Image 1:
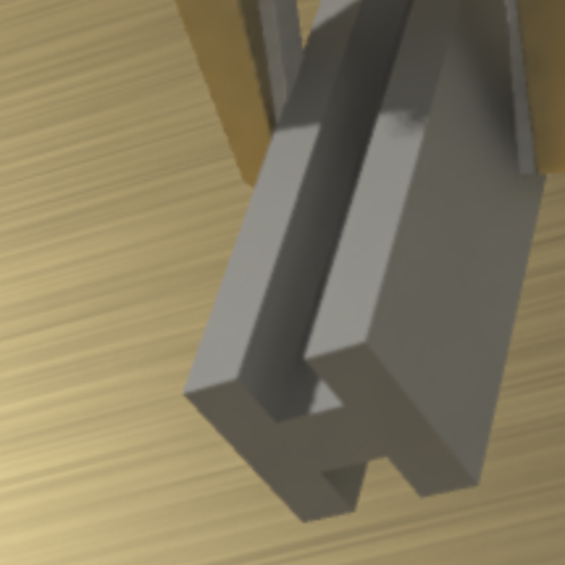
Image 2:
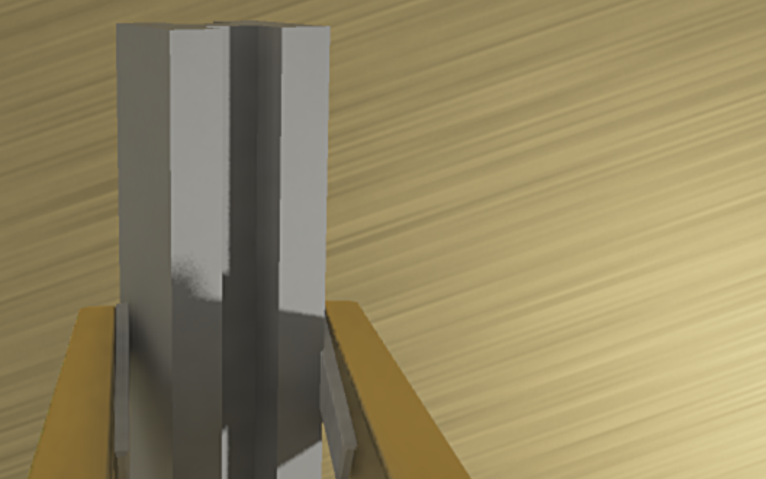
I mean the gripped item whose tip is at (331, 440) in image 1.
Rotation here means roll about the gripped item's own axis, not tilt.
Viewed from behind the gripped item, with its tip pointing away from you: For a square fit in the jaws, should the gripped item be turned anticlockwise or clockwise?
anticlockwise
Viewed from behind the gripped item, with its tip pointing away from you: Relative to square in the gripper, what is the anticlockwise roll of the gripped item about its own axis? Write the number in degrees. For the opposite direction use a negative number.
-18
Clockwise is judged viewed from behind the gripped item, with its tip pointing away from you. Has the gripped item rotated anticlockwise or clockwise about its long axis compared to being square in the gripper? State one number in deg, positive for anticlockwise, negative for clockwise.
-18
